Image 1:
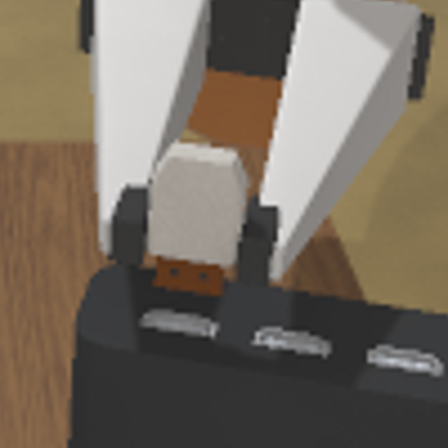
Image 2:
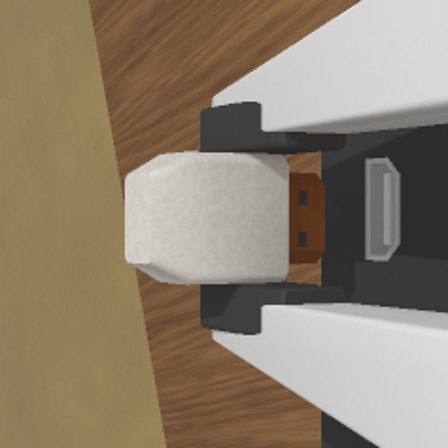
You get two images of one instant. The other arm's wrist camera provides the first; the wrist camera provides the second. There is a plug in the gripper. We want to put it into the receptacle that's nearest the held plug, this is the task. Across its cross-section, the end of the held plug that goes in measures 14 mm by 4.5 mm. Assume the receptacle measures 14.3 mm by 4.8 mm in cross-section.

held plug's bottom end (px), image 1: (189, 286)
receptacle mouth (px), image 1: (179, 322)
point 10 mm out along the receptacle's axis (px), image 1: (183, 284)
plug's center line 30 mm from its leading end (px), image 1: (202, 160)
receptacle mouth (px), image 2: (382, 209)
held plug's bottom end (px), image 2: (315, 218)
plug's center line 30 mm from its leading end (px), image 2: (147, 218)
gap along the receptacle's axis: 11.0 mm
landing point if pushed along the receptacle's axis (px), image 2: (373, 218)
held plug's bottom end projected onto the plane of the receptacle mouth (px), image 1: (184, 328)
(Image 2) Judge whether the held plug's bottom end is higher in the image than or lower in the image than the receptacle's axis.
lower
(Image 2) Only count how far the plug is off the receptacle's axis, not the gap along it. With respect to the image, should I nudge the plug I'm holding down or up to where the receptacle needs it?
up
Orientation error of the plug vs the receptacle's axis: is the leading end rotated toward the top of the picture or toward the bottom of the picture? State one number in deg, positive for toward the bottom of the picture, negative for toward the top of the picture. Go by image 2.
0
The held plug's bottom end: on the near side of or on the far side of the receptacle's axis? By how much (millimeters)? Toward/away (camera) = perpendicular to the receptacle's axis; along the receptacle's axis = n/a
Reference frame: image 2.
far side, 1.9 mm
